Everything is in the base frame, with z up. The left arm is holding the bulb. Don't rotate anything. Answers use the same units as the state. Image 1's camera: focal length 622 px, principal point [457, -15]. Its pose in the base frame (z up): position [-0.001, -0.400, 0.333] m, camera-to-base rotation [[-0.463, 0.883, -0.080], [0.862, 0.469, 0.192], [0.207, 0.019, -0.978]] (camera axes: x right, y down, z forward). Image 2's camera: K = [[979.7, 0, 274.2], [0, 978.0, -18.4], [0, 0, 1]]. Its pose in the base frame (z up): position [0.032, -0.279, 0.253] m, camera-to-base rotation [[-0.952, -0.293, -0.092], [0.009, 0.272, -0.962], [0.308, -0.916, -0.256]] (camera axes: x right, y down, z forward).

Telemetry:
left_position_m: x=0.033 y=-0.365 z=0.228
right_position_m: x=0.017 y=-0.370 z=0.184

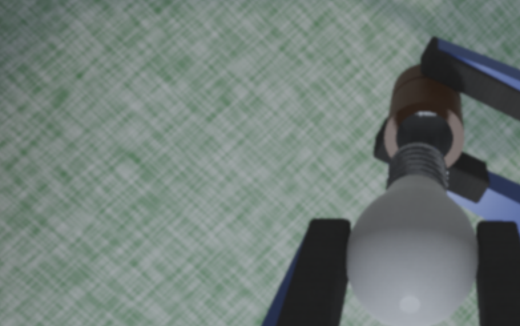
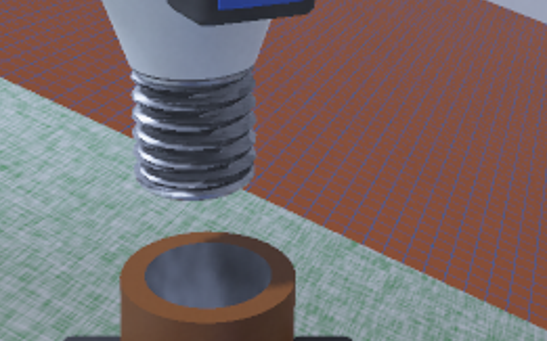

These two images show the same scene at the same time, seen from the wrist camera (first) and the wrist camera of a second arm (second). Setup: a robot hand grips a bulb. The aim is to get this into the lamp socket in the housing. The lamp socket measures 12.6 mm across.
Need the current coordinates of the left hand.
x=0.033 y=-0.365 z=0.228
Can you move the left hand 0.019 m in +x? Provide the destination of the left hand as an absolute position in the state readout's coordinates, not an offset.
x=0.052 y=-0.365 z=0.228
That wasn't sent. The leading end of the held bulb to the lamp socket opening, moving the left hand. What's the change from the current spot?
x=-0.004 y=0.001 z=-0.009
